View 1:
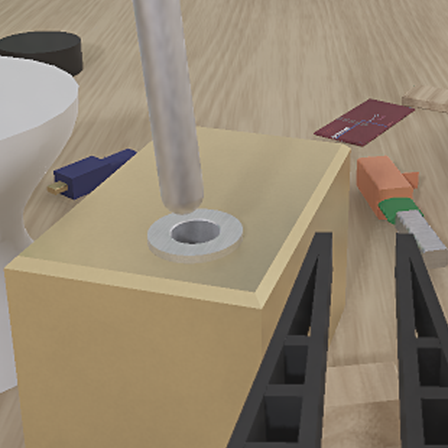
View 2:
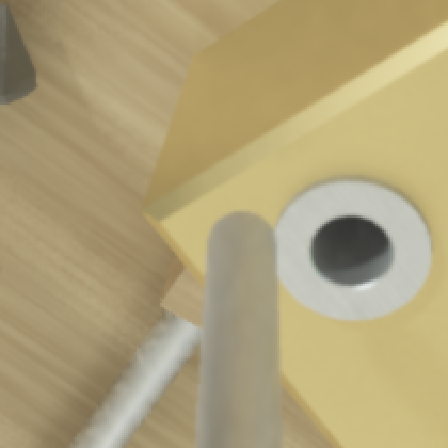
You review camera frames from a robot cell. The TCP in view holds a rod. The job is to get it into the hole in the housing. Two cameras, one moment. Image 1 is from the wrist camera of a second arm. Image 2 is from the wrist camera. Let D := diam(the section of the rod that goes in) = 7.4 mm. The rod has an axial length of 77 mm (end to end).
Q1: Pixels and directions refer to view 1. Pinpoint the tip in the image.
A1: [185, 212]
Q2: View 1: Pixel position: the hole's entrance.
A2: [195, 231]
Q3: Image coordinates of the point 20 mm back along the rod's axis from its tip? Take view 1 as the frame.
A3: [170, 103]
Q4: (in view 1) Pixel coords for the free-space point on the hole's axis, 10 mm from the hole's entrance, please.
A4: [194, 184]
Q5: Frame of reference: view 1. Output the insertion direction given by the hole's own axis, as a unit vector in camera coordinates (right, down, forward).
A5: [-0.04, 0.94, 0.33]
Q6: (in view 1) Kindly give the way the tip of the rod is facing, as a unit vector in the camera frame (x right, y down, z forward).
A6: [0.06, 0.95, 0.29]
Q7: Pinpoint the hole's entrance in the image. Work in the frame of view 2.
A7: [351, 252]
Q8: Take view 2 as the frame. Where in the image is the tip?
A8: [242, 230]
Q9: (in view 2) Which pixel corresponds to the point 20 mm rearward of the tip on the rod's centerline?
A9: [240, 322]
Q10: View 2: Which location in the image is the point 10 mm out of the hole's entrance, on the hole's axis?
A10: [347, 297]
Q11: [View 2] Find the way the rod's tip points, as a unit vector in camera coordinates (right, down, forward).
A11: [0.01, -0.41, 0.91]
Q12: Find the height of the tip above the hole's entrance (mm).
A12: 11.7
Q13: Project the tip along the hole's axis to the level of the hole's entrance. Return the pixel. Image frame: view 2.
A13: [253, 180]
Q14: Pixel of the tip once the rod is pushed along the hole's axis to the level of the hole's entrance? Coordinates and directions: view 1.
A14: [187, 270]
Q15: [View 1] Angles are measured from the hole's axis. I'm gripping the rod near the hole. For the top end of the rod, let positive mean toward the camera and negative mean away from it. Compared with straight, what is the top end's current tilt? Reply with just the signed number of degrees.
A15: -4
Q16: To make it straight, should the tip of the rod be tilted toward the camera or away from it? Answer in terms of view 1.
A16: The tip should be tilted 4° away from the camera.
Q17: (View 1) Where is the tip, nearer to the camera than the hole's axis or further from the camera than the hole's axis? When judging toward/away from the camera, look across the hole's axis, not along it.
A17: nearer
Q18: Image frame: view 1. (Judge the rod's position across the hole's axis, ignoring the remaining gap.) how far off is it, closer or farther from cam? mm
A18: closer, 14.2 mm
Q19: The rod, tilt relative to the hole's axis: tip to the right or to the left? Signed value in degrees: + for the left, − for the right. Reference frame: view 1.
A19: -5
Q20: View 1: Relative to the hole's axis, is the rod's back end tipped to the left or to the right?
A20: left
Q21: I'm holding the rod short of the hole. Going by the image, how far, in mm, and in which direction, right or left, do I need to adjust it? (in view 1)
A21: 1.8 mm, right
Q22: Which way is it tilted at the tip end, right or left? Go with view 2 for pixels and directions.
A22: left
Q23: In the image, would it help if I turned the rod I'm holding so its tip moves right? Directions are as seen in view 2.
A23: Yes
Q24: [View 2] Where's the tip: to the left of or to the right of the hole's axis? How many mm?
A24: 12.4 mm left
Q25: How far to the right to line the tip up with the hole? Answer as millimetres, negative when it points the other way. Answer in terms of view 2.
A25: 12.4
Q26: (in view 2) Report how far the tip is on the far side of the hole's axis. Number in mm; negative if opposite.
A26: -7.3
